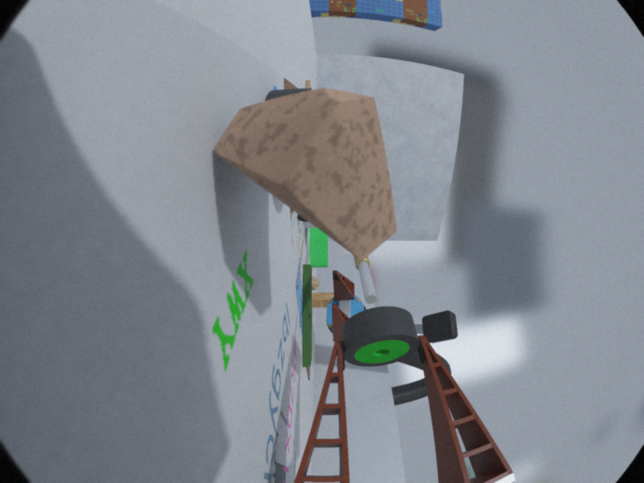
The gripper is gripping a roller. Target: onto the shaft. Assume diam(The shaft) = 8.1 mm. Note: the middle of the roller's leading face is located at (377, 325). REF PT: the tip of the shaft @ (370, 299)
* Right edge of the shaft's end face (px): (376, 298)
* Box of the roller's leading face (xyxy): [342, 305, 412, 342]
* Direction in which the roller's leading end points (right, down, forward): [-0.01, -0.62, 0.78]
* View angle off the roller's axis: 61 degrees
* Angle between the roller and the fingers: 4 degrees
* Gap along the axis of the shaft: 26.1 mm
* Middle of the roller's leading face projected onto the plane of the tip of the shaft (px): (370, 295)
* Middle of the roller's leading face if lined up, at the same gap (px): (377, 329)
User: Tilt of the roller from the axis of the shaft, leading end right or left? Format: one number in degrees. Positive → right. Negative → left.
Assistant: 2
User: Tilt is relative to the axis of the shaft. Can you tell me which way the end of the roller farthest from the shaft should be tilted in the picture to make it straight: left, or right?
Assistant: Right
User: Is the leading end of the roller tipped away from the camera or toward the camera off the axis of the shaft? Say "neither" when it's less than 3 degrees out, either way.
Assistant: Toward
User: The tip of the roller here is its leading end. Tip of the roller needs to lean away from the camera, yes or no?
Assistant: Yes
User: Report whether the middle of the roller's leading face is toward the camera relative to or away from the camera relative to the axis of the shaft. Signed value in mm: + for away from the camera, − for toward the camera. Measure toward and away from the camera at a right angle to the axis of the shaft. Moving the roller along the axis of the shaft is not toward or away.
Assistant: -3.7
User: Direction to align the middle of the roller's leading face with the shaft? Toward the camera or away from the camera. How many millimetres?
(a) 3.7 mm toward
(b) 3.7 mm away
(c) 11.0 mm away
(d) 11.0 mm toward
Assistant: b
